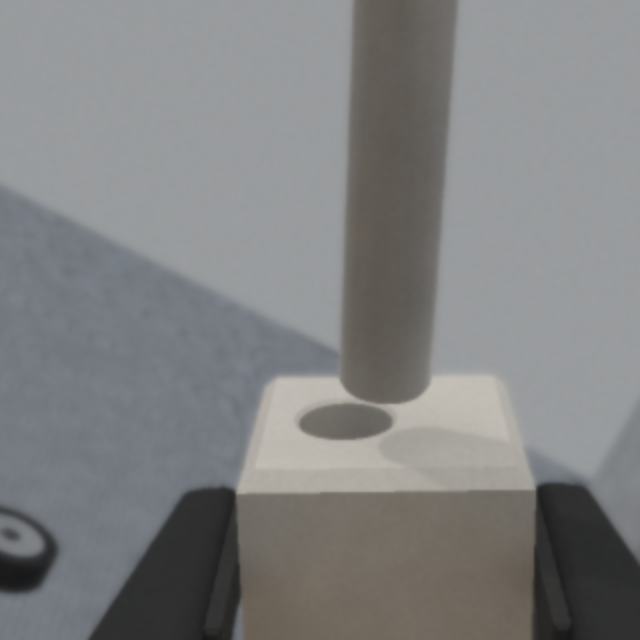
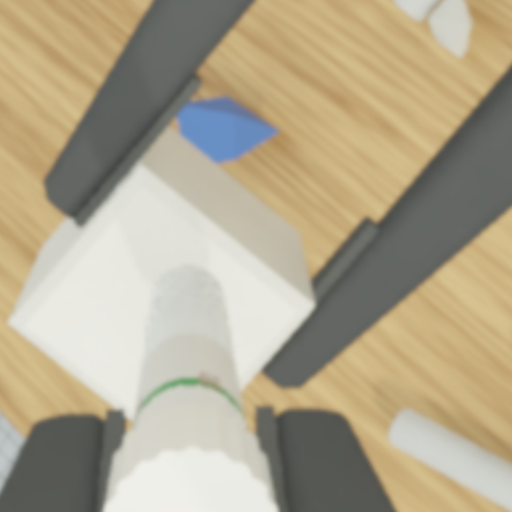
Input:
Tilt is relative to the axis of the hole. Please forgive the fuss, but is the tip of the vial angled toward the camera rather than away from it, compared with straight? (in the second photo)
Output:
No

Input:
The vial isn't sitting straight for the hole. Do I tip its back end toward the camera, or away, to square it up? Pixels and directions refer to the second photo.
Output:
Away

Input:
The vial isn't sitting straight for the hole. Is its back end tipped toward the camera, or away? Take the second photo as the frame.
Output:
Toward

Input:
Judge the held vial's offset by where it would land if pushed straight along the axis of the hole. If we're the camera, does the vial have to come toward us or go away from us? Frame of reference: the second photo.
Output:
away from us

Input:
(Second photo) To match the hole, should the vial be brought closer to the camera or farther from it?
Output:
Farther
